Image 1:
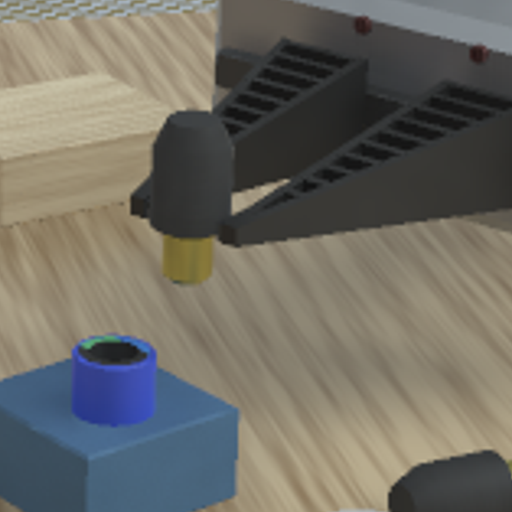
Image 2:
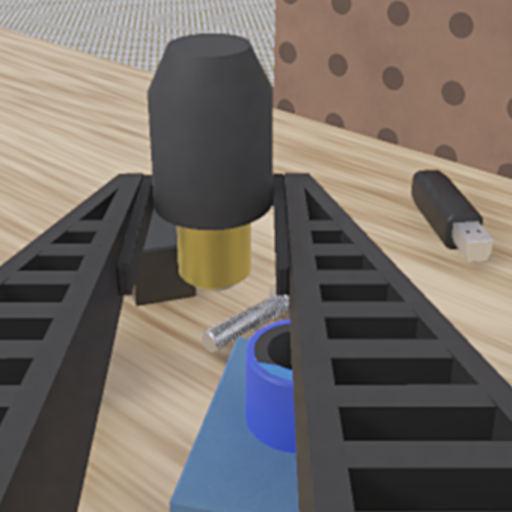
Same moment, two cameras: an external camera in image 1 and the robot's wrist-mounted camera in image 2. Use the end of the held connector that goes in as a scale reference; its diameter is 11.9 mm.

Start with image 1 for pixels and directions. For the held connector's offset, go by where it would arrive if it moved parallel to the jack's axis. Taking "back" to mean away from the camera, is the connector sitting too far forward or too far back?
too far forward

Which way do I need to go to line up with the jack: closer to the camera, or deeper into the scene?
Deeper into the scene.

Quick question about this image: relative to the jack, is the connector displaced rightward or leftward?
It's displaced rightward.

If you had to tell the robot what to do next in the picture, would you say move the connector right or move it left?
I'd say move it left.
